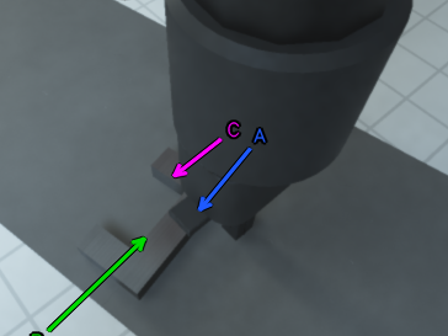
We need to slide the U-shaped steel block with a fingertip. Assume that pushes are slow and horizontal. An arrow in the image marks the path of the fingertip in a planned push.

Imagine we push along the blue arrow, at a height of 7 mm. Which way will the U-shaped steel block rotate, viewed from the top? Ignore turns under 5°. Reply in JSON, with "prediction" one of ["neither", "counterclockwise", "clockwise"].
{"prediction": "clockwise"}
